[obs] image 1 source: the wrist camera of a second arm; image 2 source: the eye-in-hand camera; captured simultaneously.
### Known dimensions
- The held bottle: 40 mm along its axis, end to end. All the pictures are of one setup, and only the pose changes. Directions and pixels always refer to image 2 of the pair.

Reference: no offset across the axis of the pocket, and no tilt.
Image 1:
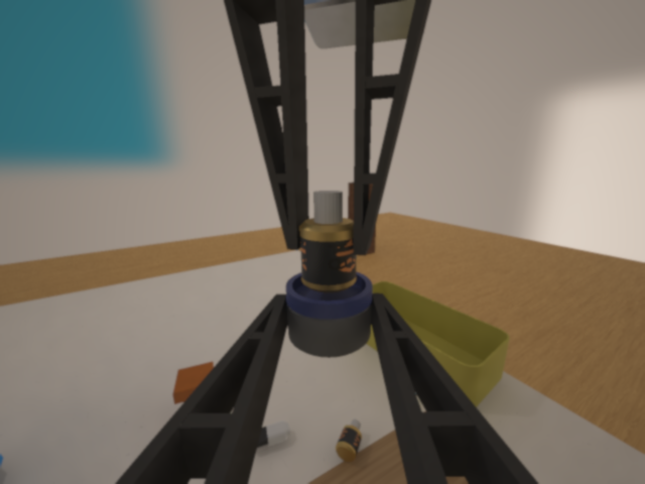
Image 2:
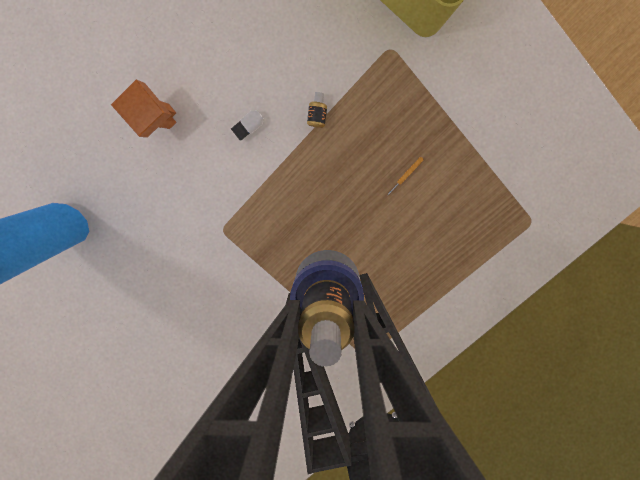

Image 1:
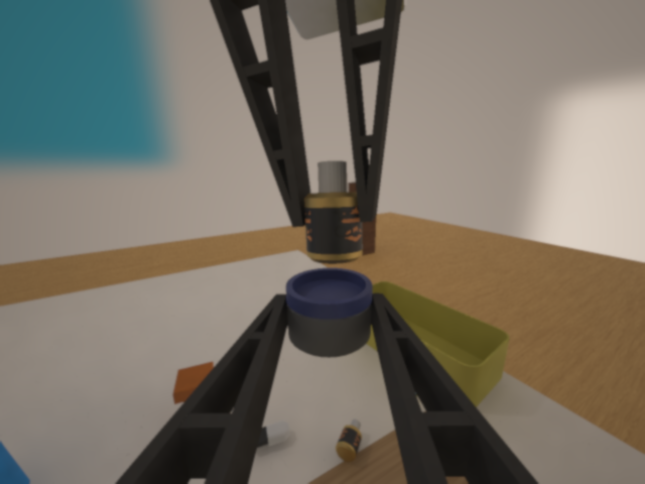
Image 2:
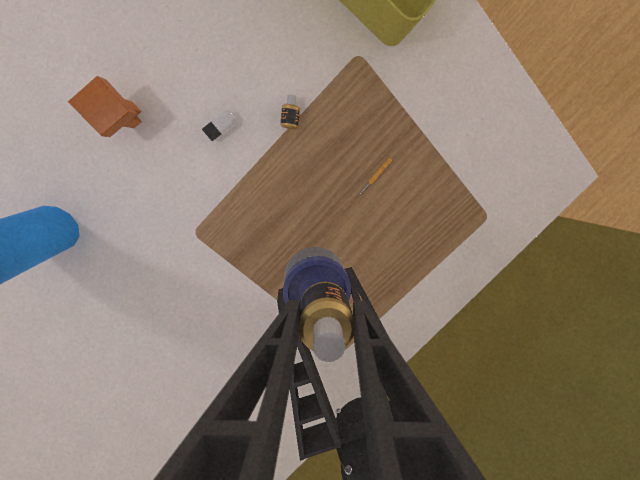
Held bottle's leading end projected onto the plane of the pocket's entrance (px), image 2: (322, 291)
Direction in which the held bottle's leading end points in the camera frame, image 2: [-0.07, -0.16, 0.98]

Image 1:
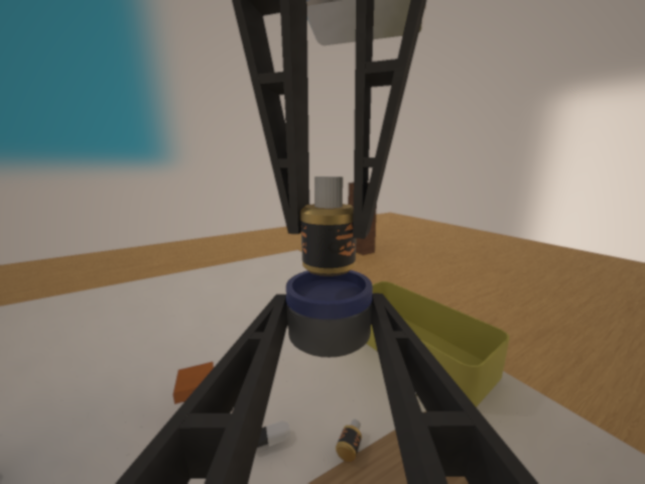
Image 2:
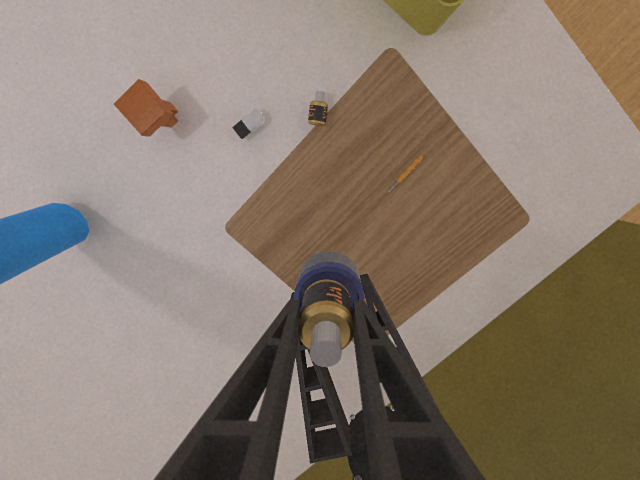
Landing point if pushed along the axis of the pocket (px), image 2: (326, 293)
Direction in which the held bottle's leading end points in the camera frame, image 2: [0.00, -0.28, 0.96]

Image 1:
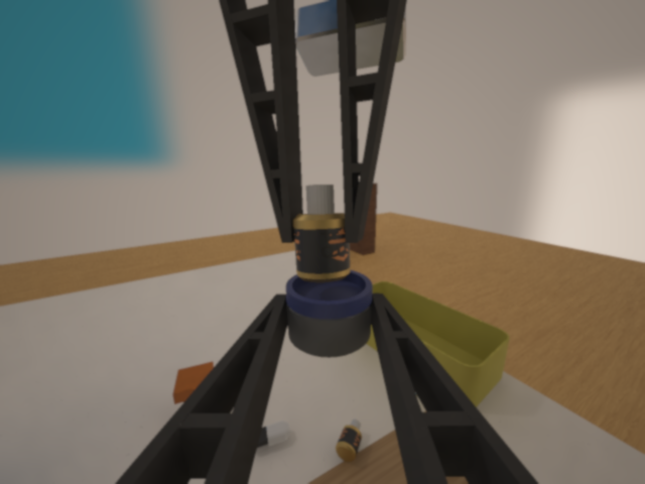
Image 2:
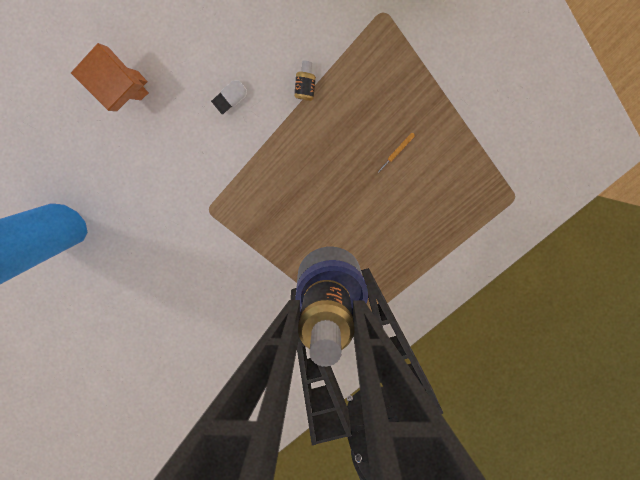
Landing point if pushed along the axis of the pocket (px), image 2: (326, 296)
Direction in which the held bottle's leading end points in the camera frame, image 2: [0.00, -0.26, 0.96]

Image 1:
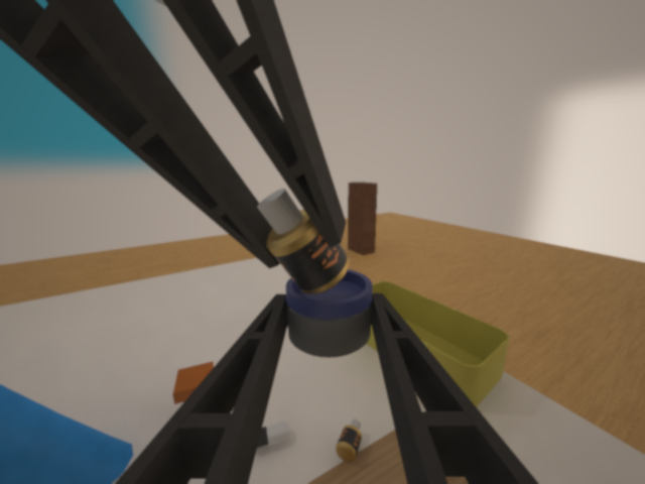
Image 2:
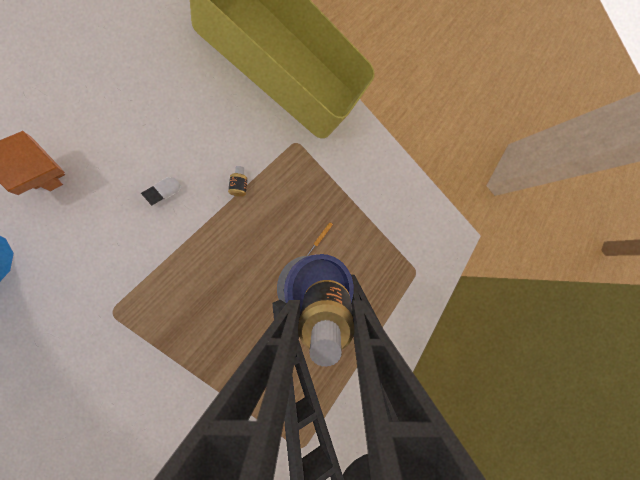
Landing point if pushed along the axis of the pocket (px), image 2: (323, 298)
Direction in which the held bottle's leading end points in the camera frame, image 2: [0.00, -0.26, 0.96]
